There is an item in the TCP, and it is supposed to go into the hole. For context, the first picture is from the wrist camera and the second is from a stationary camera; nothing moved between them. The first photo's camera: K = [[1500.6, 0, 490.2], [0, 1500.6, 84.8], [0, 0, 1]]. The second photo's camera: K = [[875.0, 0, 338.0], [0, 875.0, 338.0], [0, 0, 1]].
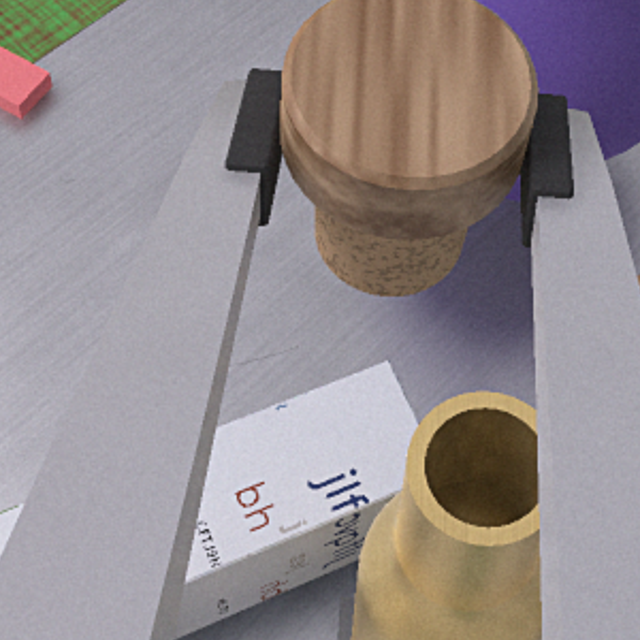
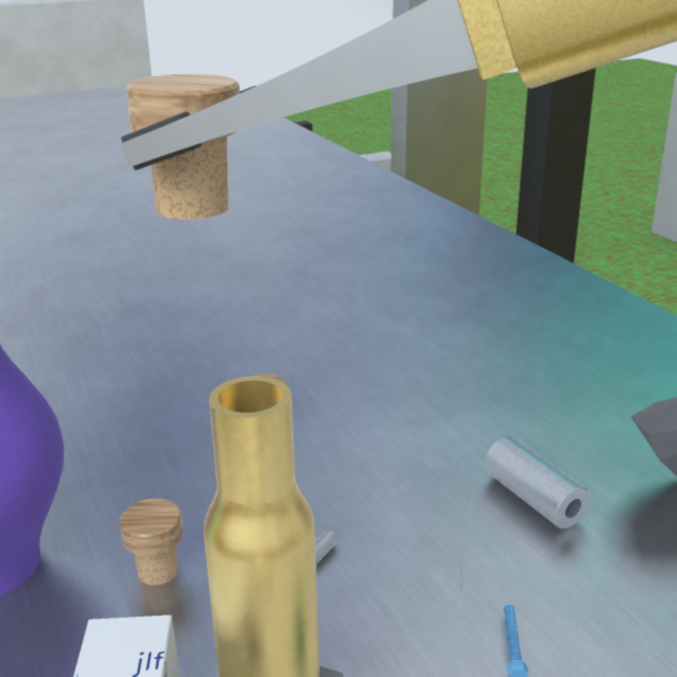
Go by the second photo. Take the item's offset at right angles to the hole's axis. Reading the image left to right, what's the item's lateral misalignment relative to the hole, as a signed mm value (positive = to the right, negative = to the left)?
-12.8 mm

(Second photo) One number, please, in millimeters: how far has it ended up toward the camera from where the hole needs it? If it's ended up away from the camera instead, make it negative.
+15.7 mm
